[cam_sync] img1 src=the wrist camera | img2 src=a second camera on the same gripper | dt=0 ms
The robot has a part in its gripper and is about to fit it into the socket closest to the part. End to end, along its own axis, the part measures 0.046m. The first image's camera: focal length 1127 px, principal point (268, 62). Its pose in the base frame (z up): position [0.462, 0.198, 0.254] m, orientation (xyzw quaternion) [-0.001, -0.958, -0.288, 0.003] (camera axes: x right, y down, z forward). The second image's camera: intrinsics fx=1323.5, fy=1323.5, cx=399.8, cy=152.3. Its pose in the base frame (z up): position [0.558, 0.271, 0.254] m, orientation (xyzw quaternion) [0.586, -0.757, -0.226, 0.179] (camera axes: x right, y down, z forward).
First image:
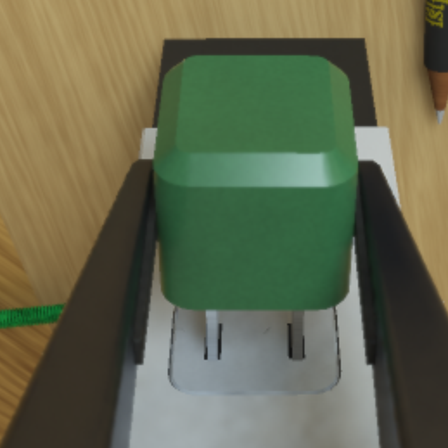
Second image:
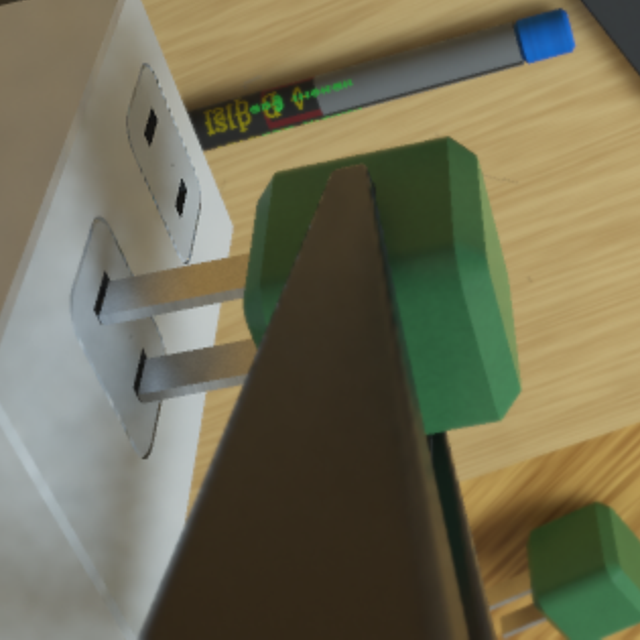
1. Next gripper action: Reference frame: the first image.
Move the part 1.2 mm away from the viewer. Then guide it straight in.
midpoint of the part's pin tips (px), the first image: (254, 346)
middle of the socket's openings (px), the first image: (254, 341)
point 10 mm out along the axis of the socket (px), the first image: (254, 294)
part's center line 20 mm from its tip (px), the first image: (255, 248)
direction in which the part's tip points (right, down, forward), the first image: [-0.01, 0.83, 0.55]
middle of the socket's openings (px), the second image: (122, 336)
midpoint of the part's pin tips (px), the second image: (122, 343)
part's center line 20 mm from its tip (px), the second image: (283, 312)
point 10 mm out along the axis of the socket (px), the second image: (201, 320)
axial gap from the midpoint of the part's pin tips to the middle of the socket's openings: 0.2 mm
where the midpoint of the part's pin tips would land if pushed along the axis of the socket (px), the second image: (121, 343)
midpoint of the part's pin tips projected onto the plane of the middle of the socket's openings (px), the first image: (254, 347)
